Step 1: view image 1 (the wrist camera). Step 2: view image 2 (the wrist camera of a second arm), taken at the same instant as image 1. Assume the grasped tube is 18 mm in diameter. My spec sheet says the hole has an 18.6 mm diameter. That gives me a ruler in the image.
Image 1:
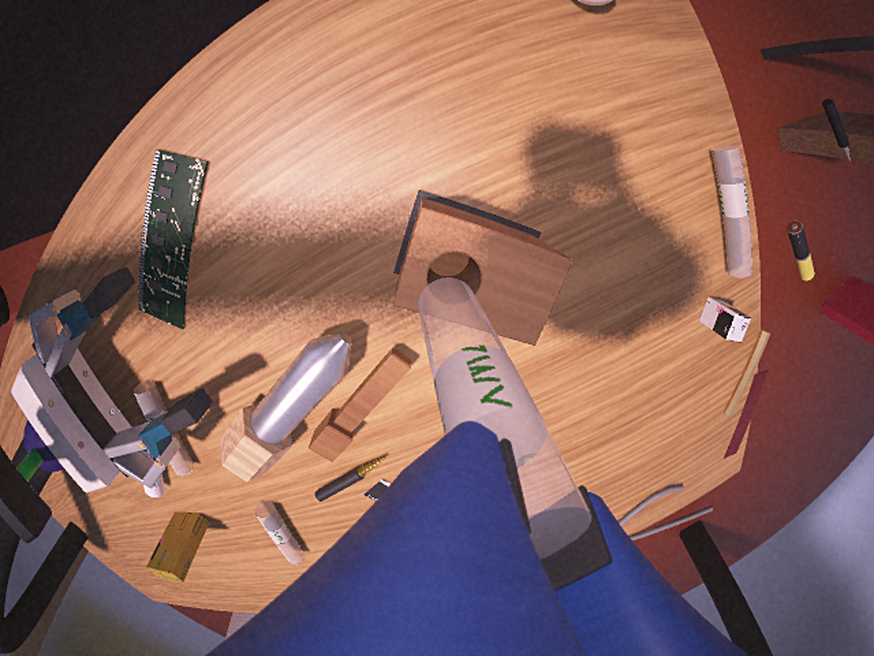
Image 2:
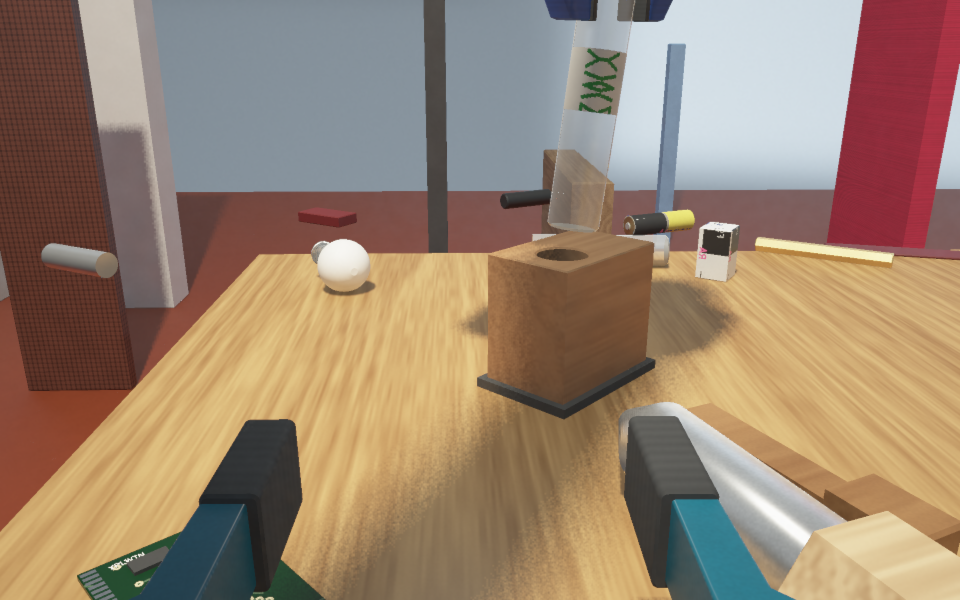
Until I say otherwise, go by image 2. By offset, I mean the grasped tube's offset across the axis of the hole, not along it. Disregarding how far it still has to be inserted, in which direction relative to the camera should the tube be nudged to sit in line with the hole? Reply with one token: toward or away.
away
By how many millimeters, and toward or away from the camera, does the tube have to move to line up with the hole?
4.6 mm away from the camera.
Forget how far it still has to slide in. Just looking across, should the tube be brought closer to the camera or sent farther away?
farther away
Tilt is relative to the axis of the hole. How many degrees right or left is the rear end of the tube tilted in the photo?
6° right.
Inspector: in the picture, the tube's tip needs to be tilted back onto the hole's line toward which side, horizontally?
Right
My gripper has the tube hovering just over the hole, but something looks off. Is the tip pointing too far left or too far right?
Too far left.
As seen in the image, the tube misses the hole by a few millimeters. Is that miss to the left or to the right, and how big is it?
To the right, 3.3 mm
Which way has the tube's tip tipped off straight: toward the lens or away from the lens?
Toward the lens, by 4°.
